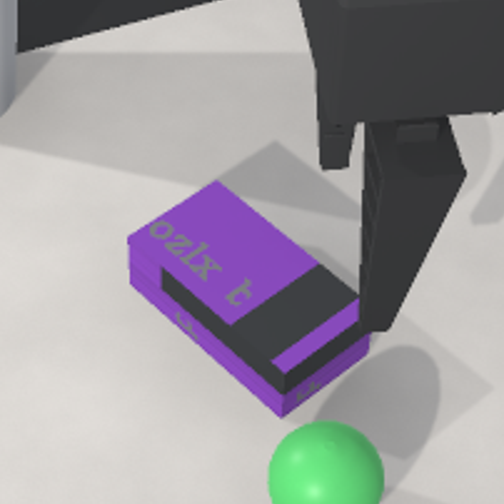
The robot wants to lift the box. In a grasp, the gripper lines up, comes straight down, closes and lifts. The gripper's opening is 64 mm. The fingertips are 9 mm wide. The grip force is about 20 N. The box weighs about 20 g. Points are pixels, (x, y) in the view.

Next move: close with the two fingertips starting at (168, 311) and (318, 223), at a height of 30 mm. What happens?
The fingers miss it, and close on air.
